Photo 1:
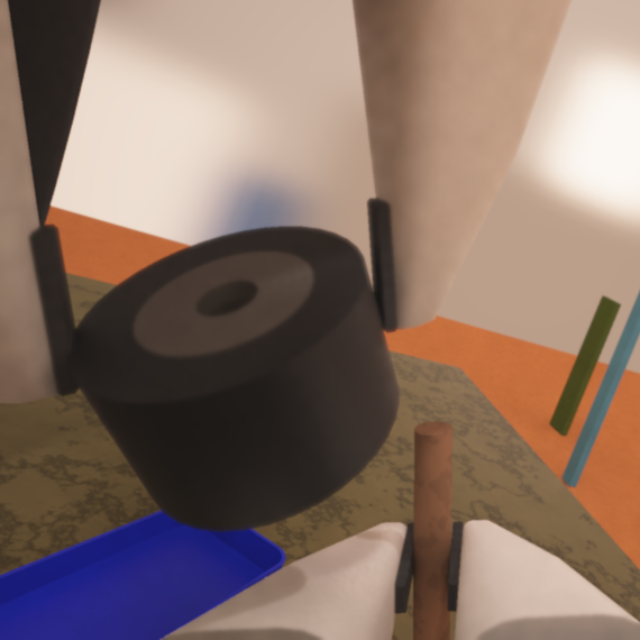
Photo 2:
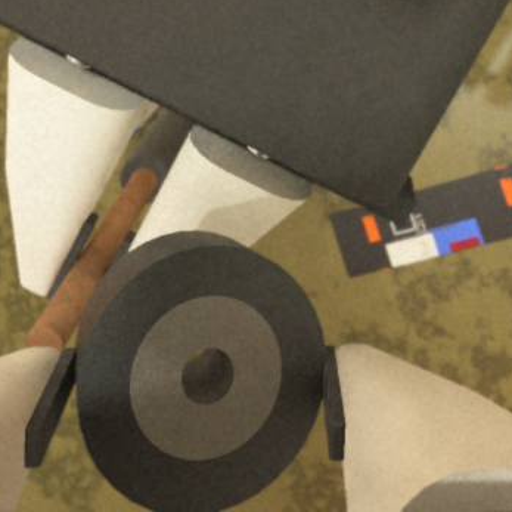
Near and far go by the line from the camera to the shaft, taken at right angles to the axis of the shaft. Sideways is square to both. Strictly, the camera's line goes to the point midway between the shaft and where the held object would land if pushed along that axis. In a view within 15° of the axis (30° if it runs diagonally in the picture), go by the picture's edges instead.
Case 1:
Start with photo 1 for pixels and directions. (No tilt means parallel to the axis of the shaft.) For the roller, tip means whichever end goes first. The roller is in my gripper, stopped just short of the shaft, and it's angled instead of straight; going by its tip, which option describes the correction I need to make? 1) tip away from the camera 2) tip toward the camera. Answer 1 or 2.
2

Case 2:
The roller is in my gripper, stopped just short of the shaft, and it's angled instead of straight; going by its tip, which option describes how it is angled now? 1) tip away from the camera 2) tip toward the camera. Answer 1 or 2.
1

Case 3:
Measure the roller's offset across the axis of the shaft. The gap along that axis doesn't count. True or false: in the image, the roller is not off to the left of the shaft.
False

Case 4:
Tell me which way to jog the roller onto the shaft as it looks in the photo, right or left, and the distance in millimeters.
Right, 22 millimeters

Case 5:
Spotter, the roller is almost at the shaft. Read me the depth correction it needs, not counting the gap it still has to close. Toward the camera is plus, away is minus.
-14 mm

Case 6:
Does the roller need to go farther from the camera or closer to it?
Farther from the camera, by 14 mm.

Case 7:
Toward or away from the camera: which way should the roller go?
Away from the camera

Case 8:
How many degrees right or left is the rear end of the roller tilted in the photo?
12° left.

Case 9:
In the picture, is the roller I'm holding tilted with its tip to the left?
No

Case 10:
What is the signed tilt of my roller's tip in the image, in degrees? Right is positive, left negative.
12°
